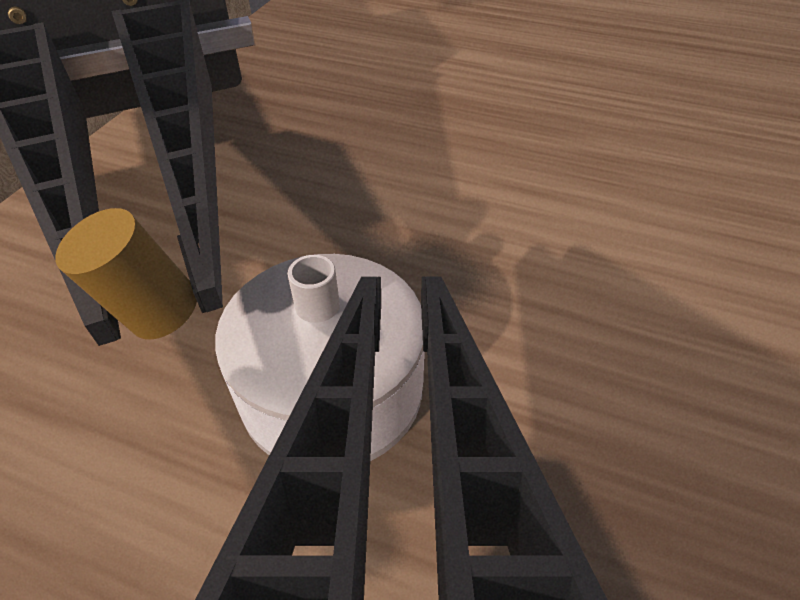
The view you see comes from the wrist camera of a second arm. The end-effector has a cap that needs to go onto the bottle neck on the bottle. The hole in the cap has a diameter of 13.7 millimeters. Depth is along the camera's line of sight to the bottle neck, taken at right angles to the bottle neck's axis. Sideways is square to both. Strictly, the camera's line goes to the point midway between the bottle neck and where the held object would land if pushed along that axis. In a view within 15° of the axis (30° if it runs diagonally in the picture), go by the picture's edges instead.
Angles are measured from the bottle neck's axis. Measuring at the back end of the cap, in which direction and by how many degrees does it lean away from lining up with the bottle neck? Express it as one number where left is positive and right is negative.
+14.4°
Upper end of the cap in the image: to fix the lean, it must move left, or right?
right
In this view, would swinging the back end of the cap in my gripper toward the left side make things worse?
Yes
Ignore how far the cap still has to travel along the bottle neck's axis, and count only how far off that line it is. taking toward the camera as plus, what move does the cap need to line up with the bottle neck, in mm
-1.8 mm
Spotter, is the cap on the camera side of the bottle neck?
Yes
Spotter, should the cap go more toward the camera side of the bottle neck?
No
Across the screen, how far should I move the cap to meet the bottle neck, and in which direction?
36.7 mm to the right
